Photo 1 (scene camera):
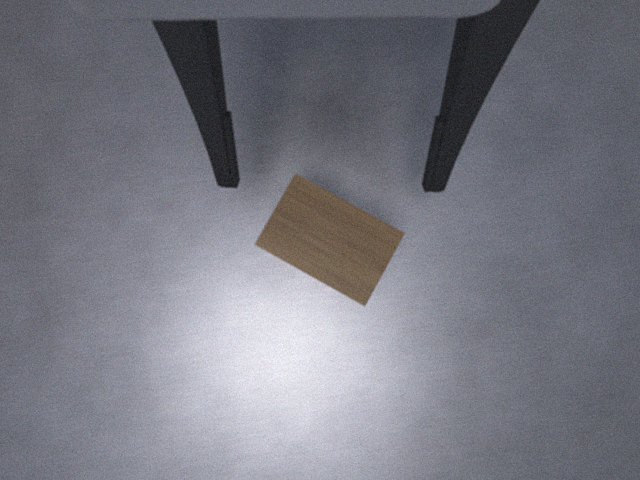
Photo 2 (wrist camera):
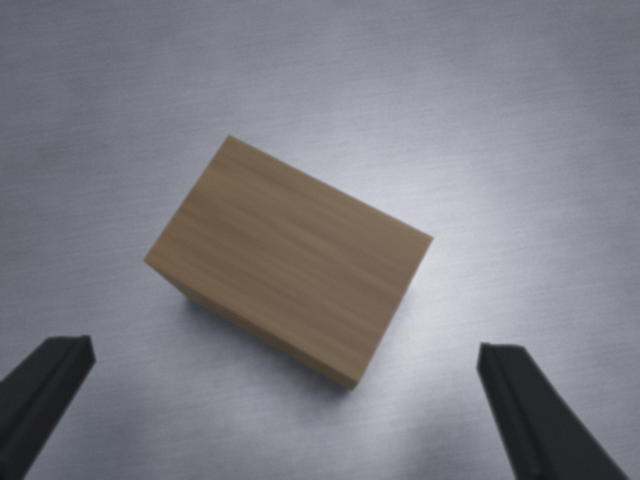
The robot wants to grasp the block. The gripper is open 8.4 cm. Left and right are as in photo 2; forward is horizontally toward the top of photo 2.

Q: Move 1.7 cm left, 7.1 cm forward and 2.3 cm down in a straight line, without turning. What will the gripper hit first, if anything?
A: The block
